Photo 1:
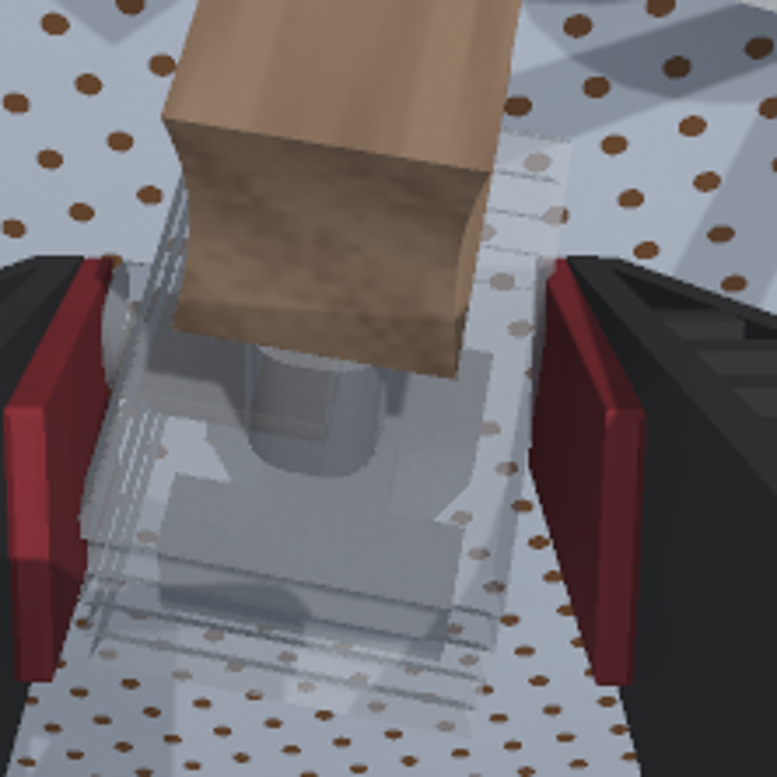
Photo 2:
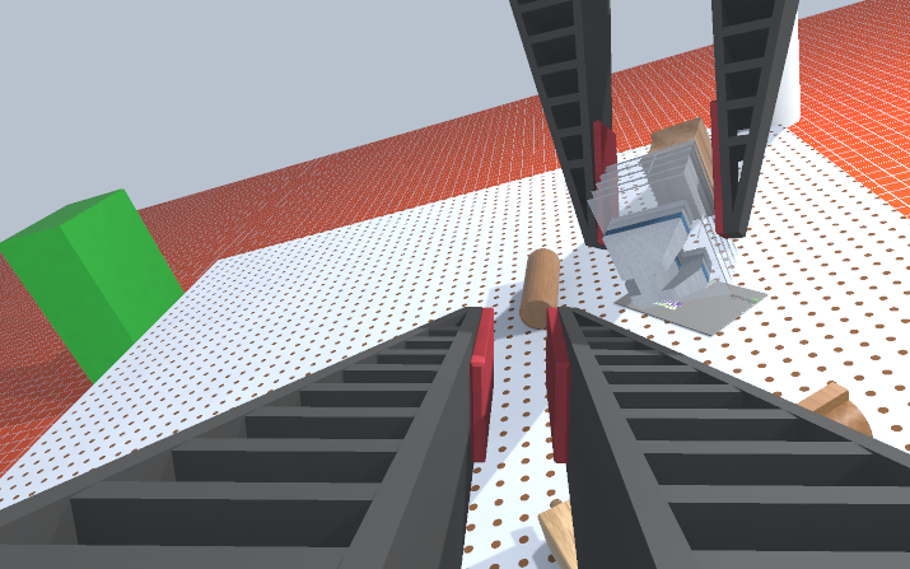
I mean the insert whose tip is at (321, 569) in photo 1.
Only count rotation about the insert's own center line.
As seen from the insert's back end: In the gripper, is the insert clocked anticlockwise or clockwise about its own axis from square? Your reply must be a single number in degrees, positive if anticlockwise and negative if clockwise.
-10.7
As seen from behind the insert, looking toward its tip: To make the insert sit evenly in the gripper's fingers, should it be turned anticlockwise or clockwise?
anticlockwise
